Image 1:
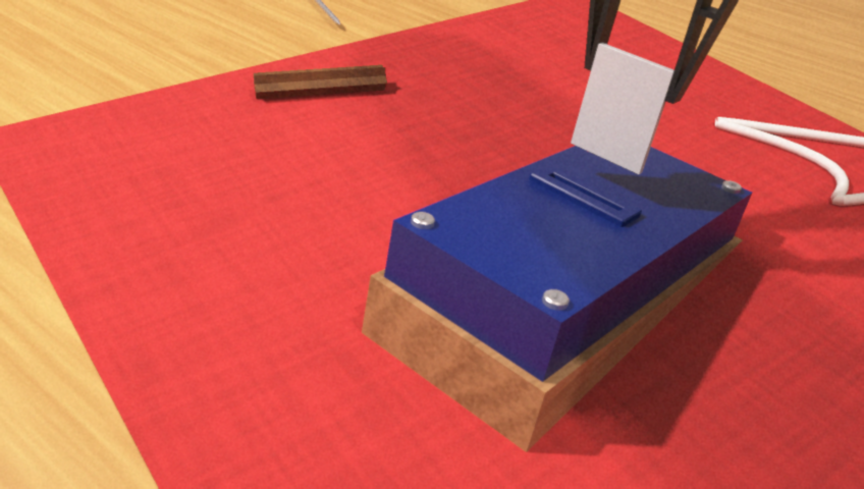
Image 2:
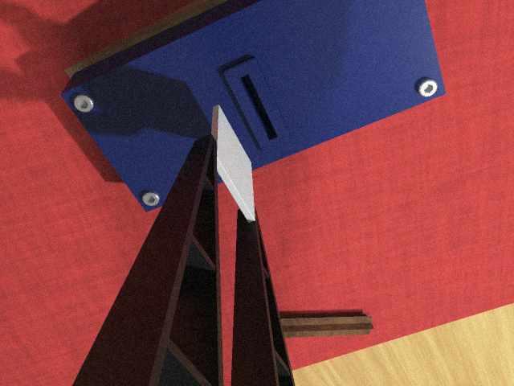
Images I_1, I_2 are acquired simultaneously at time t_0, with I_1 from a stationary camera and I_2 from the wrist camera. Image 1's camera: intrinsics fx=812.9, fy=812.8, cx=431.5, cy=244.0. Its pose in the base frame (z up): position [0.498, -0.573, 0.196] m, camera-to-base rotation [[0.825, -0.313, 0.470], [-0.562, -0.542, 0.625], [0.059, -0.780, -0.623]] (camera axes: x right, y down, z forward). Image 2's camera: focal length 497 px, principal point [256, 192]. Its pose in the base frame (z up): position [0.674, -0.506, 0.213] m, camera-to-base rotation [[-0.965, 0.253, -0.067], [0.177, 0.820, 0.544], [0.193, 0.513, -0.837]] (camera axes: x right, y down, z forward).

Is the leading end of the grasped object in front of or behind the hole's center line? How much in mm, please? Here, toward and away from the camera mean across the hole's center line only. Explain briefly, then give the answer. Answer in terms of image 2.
Image 2: leading end at [232, 135], hole at [259, 109]
Image 1: leading end at [605, 158], hole at [585, 190]
Let g be the gap along the axis, d the offset away from image 2's camera, and s the offset to the right in image 2
s ≈ -9.2 mm
In image 2 it looks 7.6 mm out along the axis: 0.44 g + 0.9 d + 0.06 s = 7.6
In image 1 it looks 11.2 mm out along the axis: 0.91 g + 0.3 d - 0.29 s = 11.2
Solving: g = 7.6 mm, d = 5.3 mm
So: Behind, 5.3 mm
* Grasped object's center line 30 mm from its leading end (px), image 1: [634, 63]
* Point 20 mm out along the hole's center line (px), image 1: [603, 129]
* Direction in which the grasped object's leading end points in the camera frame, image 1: [-0.17, 0.84, 0.52]
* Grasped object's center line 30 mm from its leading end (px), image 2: [233, 187]
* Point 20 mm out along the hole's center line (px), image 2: [262, 138]
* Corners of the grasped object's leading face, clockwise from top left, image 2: [212, 106], [218, 104], [251, 162], [245, 164]
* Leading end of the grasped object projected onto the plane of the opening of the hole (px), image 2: [232, 124]
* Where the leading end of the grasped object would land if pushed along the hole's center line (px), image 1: [598, 180]
